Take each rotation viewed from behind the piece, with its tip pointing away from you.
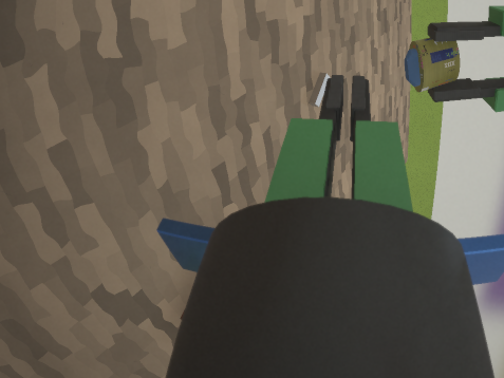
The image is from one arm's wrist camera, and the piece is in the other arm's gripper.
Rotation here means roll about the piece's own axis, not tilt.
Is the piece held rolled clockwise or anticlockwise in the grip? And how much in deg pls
Clockwise, 8.7 degrees
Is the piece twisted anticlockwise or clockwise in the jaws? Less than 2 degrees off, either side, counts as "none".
Clockwise
